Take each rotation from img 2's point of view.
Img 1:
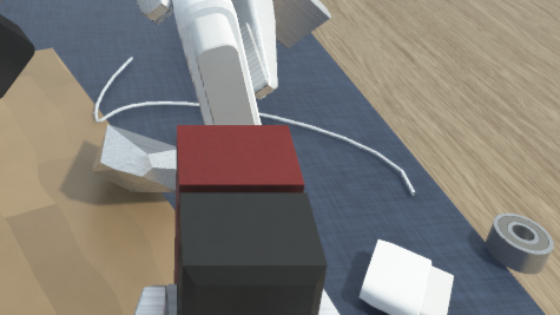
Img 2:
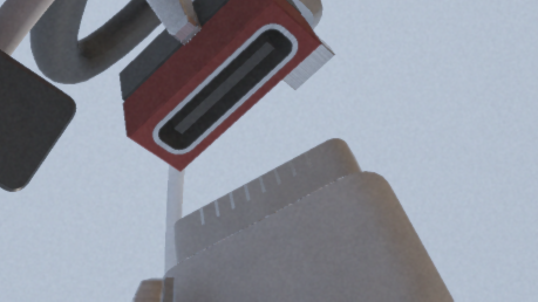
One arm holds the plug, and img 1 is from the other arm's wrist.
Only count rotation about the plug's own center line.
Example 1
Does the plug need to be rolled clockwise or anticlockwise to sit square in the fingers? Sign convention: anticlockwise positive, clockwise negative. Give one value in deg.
-30
